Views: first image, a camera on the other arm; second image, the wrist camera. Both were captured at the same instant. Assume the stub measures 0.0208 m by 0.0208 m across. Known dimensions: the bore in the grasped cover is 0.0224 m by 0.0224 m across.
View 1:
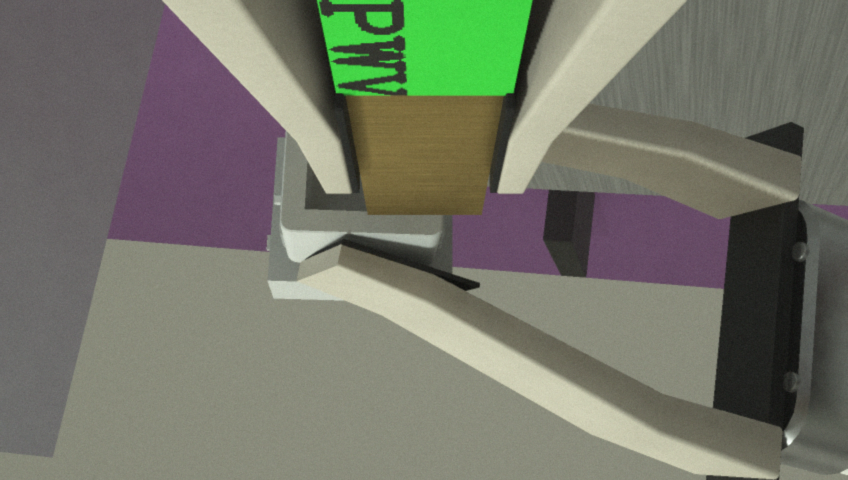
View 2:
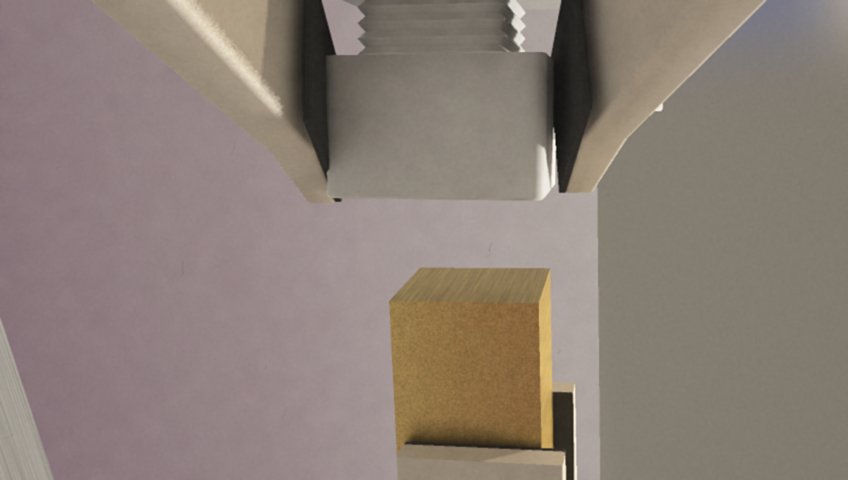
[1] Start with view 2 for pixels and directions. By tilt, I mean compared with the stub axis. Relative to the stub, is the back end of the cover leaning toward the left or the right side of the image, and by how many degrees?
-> Toward the right side, 2 degrees
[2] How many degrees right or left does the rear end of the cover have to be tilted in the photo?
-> 2° left.
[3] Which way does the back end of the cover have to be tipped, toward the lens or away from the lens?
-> Toward the lens
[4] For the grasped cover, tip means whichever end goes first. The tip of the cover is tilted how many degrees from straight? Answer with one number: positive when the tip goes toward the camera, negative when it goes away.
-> +4°
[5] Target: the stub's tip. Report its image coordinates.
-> (474,283)
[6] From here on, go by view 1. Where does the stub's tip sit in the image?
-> (424,161)
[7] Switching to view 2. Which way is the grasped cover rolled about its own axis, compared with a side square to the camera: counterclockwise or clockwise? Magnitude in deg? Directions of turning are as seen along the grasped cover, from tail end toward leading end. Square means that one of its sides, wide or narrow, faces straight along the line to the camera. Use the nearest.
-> 9° clockwise
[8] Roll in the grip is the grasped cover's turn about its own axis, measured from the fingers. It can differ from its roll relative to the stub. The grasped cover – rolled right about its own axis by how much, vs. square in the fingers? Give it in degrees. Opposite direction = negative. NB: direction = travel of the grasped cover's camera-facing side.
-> -10
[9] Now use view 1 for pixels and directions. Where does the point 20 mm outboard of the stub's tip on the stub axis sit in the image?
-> (424,197)
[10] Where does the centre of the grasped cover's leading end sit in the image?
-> (364,158)
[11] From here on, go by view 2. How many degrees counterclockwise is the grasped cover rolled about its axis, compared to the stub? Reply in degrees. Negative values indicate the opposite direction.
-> 1
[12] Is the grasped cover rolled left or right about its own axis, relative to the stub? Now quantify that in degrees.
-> 1° right
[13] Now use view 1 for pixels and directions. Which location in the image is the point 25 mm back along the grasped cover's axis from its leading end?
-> (363,202)
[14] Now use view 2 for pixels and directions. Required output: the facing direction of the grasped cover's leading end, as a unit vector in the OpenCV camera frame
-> [0.00, 0.99, 0.12]
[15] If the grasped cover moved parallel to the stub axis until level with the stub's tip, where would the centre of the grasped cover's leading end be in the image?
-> (452,265)
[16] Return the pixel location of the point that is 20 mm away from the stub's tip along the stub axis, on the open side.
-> (469,148)
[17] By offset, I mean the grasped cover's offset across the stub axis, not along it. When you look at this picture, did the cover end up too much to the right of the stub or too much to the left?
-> left
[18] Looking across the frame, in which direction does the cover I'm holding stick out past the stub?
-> To the left.
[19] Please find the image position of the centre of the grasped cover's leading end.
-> (449,191)
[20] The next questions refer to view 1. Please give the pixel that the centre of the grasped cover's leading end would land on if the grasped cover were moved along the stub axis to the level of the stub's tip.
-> (360,134)
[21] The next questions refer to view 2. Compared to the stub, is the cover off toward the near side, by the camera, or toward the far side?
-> Toward the far side, 12.9 mm.
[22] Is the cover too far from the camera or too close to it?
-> Too far from the camera, by 12.9 mm.
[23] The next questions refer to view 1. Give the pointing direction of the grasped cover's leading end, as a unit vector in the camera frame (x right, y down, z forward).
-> [0.07, -0.32, -0.94]
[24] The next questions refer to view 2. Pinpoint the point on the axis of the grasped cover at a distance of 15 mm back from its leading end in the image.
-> (449,95)
